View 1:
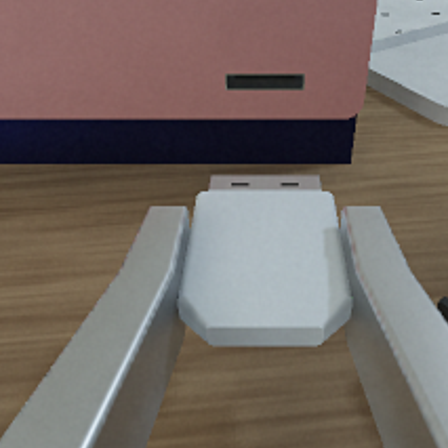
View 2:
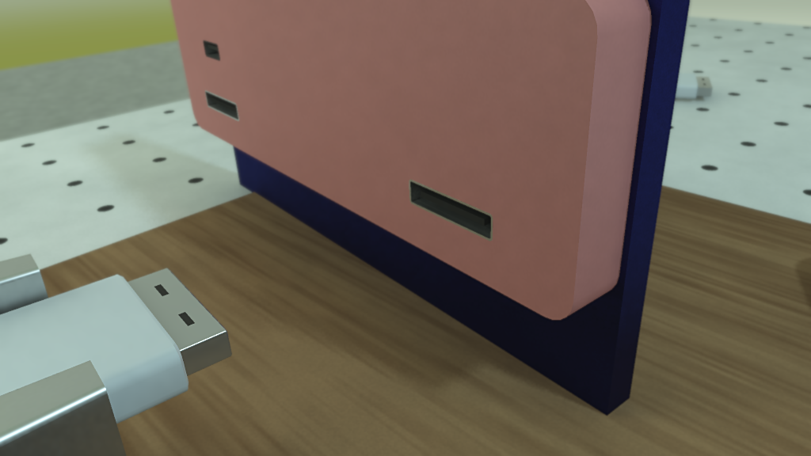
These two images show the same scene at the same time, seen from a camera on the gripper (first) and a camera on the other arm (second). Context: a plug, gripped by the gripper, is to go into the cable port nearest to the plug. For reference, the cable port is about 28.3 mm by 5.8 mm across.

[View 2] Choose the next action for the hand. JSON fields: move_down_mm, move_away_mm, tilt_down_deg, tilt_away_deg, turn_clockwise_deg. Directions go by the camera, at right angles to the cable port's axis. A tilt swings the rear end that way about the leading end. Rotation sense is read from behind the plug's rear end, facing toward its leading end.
{"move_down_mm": 0.0, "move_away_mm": 0.1, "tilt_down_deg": 0, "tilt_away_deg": 0, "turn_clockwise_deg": 0}
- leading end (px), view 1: x=265, y=183
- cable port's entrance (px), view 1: x=265, y=82
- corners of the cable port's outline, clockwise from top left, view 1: x=226, y=74, x=303, y=74, x=303, y=89, x=226, y=89
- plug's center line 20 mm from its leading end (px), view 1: x=265, y=236
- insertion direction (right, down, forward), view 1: [0.00, -0.59, 0.81]
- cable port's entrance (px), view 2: x=448, y=208
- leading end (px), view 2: x=197, y=308
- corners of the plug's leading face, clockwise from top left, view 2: x=167, y=266, x=227, y=329, x=233, y=356, x=173, y=290
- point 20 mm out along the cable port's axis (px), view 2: x=380, y=235
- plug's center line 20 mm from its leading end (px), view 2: x=83, y=354
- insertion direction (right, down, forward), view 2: [0.78, -0.31, 0.54]
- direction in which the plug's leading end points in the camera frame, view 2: [0.78, -0.31, 0.54]
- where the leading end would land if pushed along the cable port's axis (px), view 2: x=448, y=208
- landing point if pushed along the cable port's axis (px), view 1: x=265, y=81
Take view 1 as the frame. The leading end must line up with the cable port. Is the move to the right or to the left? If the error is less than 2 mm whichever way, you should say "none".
none
